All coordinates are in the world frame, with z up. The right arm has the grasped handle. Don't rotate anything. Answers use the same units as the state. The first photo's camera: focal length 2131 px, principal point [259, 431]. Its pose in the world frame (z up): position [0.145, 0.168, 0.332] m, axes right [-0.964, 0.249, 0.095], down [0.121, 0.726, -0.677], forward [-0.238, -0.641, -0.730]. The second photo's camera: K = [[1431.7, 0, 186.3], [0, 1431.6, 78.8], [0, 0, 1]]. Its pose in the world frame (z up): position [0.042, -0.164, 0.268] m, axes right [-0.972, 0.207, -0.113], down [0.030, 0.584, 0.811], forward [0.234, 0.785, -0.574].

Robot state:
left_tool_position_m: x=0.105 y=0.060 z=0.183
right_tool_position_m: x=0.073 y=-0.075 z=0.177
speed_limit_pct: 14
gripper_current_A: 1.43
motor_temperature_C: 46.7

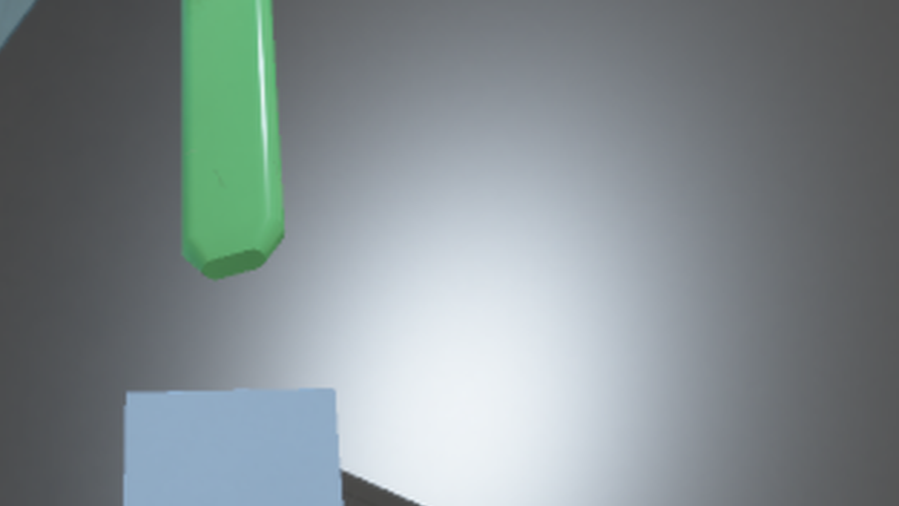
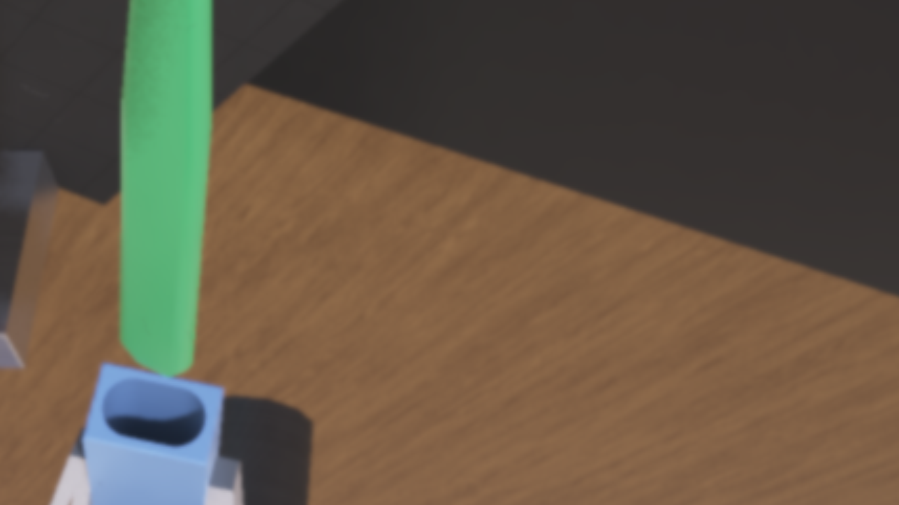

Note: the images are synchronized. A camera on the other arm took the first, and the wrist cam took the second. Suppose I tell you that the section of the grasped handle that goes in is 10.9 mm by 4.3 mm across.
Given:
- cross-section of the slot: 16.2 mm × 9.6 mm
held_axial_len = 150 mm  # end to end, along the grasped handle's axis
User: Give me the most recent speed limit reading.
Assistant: 14%

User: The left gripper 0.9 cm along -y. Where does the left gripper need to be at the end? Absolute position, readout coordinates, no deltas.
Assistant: x=0.105 y=0.051 z=0.183
